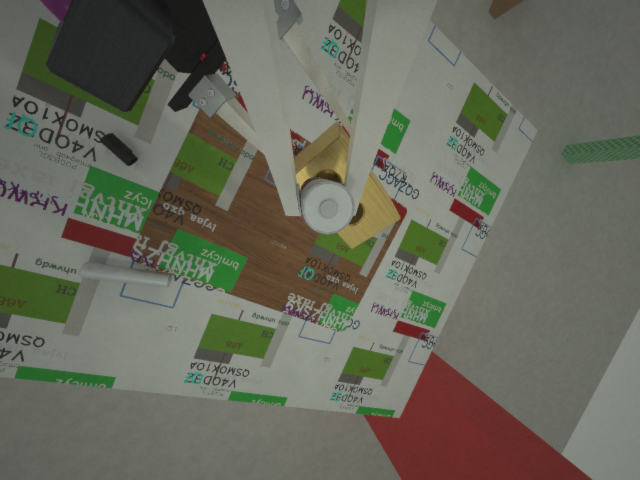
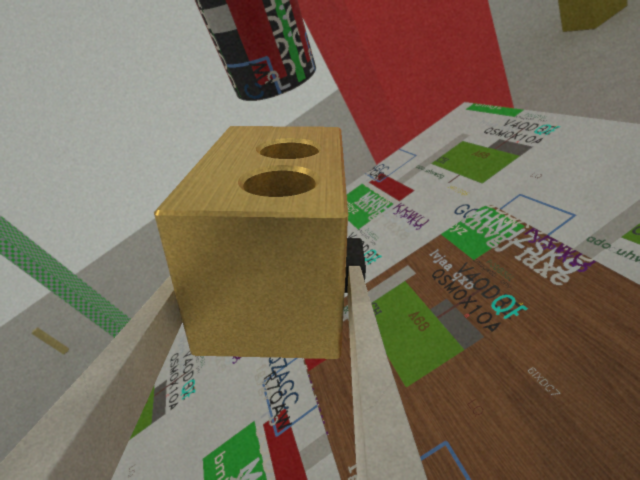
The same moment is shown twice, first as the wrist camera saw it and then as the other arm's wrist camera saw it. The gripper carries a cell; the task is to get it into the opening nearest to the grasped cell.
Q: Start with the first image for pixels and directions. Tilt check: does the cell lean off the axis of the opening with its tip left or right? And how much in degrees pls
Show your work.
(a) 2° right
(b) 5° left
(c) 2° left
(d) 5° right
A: Tip at [315, 193]
50 mm back along its center line: [324, 203]
If it were straight, that would be at [313, 240]
The difference has a component of 11.0 px right
At about 2.42 px/mm, that's 11.0 / 2.42 = 4.5 mm
Its back end leans asin(4.5 / 50) = 5° that way, so its tip points left
=> b
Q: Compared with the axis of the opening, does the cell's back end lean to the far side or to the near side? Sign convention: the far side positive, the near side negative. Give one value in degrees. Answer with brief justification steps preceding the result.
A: If it were straight, the cell would be seen about 24° from end-on
It's seen about 6° from end-on
Its back end leans 24 - 6 = 18° to the near side, so its tip points to the far side
=> -18
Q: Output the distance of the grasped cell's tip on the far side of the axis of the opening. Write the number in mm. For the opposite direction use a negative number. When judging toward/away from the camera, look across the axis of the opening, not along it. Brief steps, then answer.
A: The first image: tip at [315, 193], opening at [326, 185]
The second image: tip at [276, 81], opening at [279, 179]
Let g be the gap along the axis, d the offset away from the first image's camera, and s the offset to the right in the first image
s ≈ -7.3 mm
In the first image it looks 3.9 mm out along the axis: 0.37 g + 0.93 d + 0.05 s = 3.9
In the second image it looks 20.9 mm out along the axis: 0.92 g + 0.26 d + 0.28 s = 20.9
Solving: g = 26.6 mm, d = -6.0 mm
=> -6.0
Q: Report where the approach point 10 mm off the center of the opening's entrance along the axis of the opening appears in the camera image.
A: [327, 191]
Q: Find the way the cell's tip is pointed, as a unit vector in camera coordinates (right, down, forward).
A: [-0.09, -0.29, 0.95]
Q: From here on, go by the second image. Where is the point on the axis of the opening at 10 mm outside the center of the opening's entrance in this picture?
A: [277, 143]
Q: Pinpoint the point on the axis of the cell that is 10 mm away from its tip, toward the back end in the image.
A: [258, 32]
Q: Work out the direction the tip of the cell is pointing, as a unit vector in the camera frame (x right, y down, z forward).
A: [0.27, 0.70, 0.66]
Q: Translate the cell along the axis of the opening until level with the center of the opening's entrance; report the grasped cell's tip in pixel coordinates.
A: [282, 193]
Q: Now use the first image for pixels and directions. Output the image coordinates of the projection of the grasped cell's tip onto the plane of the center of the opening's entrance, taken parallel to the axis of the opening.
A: [316, 177]
